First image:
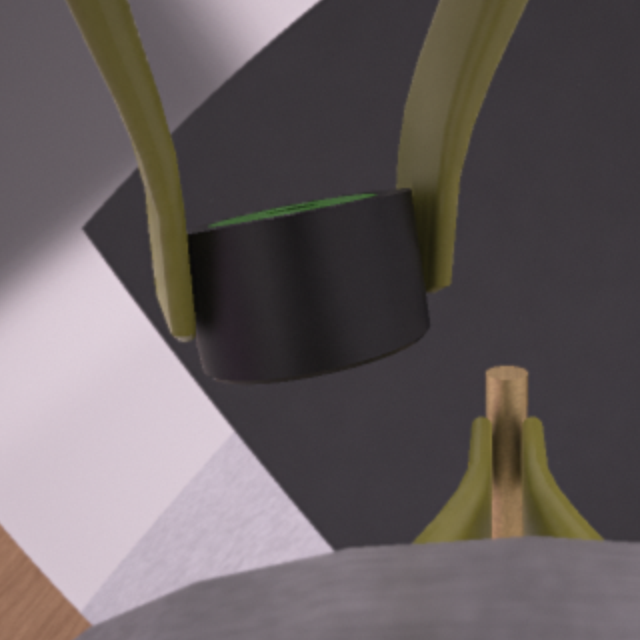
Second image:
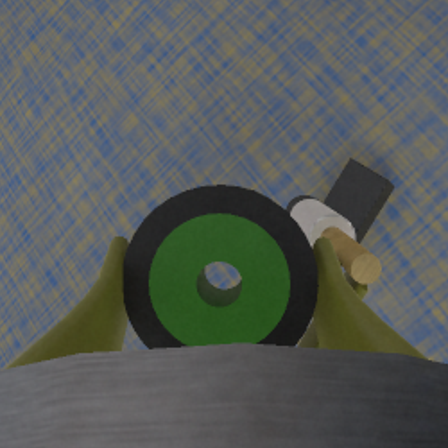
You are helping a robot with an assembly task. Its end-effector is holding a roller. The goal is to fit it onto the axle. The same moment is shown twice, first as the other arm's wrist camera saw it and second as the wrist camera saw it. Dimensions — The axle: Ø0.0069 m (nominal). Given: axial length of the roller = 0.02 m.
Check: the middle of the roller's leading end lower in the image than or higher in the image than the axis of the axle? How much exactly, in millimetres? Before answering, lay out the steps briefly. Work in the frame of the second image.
Leading end at [224, 269], axle at [366, 269]
Gap along the axis ≈ 9.4 mm
Pushed straight on, it lands at [222, 260]
Its miss has a component of 9.1 px toward the top of the picture
Scale that way ≈ 4.58 px/mm
Offset = 9.1 / 4.58 = 2.0 mm
Final answer: higher, 2.0 mm
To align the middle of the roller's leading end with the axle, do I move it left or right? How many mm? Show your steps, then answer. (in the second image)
Leading end at [224, 269], axle at [366, 269]
Gap along the axis ≈ 9.4 mm
Pushed straight on, it lands at [222, 260]
Its miss has a component of 144.2 px left
Scale that way ≈ 4.62 px/mm
Offset = 144.2 / 4.62 = 31.2 mm
Final answer: right, 31.2 mm
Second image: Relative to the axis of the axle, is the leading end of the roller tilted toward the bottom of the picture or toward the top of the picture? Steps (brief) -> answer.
Leading end at [224, 269]
20 mm back along its center line: [219, 284]
If it were straight, that would be at [228, 294]
The difference has a component of 10.1 px toward the top of the picture
At about 5.73 px/mm, that's 10.1 / 5.73 = 1.8 mm
Its rear end leans asin(1.8 / 20) = 5° that way, so its leading end points toward the bottom of the picture
Final answer: down
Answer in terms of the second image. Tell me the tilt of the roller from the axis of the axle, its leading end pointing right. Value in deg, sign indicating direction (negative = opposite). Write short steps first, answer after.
Leading end at [224, 269]
20 mm back along its center line: [219, 284]
If it were straight, that would be at [228, 294]
The difference has a component of 9.2 px left
At about 5.9 px/mm, that's 9.2 / 5.9 = 1.6 mm
Its rear end leans asin(1.6 / 20) = 5° that way, so its leading end points right
Final answer: 5
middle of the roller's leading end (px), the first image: [316, 347]
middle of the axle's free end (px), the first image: [507, 372]
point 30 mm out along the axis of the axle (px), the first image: [507, 189]
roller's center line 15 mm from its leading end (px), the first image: [298, 245]
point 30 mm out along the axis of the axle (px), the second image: [406, 304]
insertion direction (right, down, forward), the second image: [-0.02, -0.21, 0.98]
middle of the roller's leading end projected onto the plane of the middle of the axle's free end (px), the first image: [322, 407]
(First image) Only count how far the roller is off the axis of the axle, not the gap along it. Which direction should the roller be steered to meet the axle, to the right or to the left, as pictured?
It should be steered to the right.
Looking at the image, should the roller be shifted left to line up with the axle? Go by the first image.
No
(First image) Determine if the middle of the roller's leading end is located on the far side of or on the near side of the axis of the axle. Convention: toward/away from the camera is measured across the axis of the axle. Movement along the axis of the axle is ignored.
near side
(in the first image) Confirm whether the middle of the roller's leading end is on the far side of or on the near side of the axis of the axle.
near side
